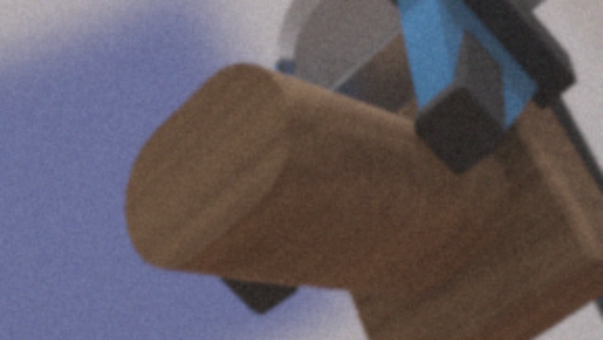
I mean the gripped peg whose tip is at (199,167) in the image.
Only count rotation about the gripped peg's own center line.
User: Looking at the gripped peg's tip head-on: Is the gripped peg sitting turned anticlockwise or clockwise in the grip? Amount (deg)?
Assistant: 0°
